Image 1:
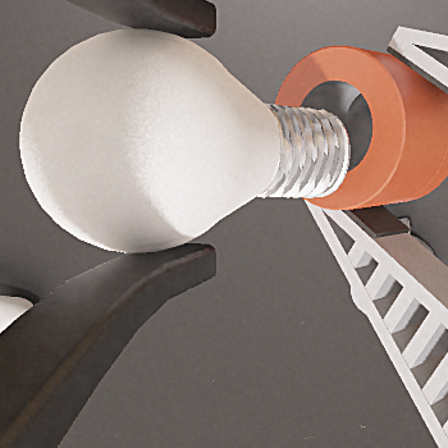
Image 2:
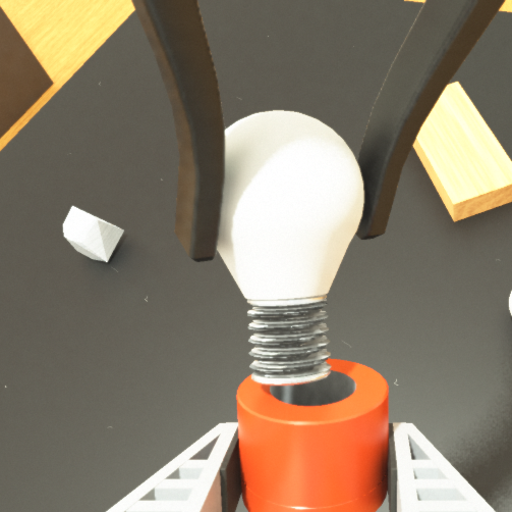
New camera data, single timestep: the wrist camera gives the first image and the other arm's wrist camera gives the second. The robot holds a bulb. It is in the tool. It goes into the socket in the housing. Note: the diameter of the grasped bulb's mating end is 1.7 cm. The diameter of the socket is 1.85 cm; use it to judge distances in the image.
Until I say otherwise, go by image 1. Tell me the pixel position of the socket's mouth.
[332, 127]
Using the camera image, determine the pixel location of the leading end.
[321, 154]
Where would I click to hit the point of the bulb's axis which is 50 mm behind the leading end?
[60, 134]
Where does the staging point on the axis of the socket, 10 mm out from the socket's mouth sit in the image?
[300, 126]
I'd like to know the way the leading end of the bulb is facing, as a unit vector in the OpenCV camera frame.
[0.73, 0.07, 0.68]
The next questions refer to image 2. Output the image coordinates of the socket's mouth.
[313, 386]
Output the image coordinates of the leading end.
[291, 376]
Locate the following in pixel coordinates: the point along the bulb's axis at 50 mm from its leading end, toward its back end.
[278, 134]
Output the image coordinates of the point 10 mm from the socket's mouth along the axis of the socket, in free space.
[312, 342]
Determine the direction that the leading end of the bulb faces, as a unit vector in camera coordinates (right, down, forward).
[0.05, 1.00, 0.03]
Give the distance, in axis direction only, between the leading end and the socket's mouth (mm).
3.5 mm
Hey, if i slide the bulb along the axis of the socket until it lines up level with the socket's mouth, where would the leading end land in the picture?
[291, 392]
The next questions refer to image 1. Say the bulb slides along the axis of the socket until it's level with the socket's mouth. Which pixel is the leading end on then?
[332, 154]
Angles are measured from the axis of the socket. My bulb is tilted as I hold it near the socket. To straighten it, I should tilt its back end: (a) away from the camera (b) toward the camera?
b
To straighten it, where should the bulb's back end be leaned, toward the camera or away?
It should be leaned toward the camera.
